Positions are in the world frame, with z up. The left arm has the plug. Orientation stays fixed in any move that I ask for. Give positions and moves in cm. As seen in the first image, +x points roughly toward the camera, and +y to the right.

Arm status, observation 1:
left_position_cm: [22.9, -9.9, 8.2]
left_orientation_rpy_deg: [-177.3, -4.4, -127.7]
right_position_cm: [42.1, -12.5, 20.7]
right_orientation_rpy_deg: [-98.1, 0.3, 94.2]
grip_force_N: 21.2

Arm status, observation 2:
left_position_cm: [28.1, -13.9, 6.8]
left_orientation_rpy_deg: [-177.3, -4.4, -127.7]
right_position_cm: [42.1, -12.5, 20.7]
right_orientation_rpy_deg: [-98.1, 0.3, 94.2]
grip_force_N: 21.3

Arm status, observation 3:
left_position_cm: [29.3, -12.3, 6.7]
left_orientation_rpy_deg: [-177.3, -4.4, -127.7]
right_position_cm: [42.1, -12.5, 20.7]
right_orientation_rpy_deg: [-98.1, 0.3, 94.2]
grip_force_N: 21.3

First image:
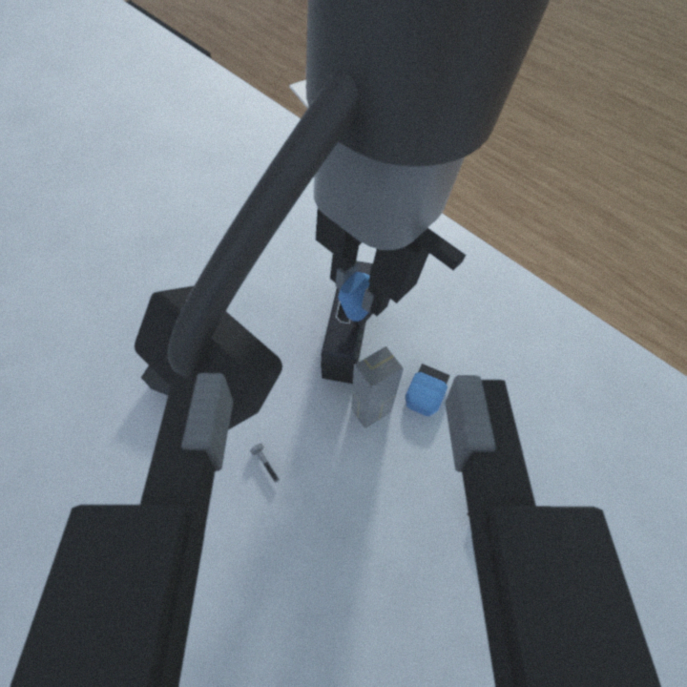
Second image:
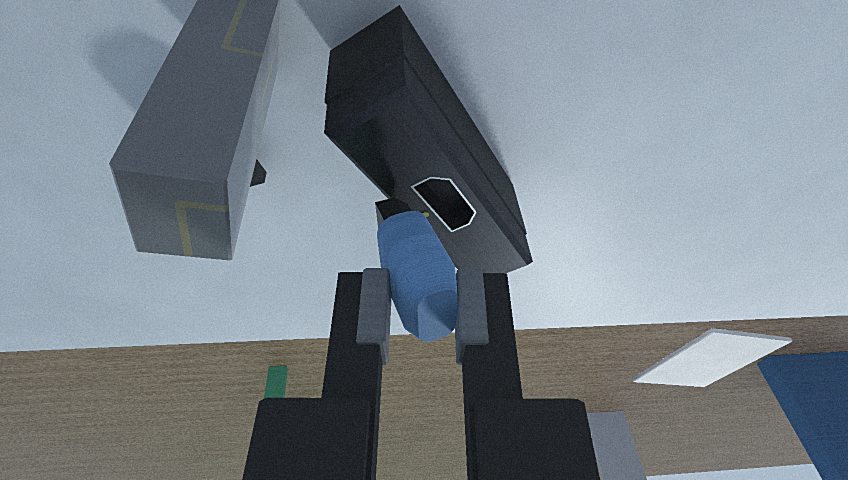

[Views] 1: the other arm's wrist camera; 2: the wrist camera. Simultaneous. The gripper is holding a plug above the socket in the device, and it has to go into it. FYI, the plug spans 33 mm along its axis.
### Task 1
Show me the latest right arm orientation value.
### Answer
[-98.1, 0.3, 94.2]
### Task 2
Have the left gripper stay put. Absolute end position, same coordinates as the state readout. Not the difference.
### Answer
[29.3, -12.3, 6.7]
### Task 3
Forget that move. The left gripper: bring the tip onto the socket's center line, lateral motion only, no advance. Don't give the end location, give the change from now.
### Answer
[-0.7, -1.5, 0.0]
